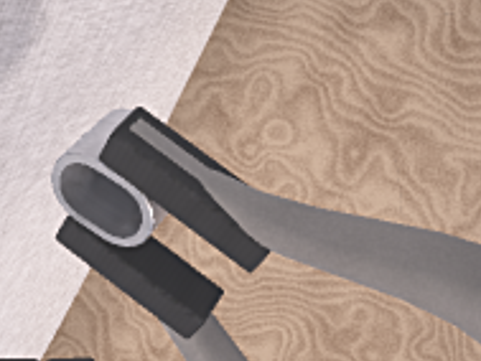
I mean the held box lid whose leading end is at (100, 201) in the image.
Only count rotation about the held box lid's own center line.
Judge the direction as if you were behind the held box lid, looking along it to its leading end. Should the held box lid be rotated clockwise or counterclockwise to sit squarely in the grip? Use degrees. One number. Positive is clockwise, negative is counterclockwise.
-7

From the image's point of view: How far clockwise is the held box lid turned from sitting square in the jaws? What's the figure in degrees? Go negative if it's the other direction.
-7

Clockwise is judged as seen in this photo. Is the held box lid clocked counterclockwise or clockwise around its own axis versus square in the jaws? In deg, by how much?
counterclockwise, 7 degrees

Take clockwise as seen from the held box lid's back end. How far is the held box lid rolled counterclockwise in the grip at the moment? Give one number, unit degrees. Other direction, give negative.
-7
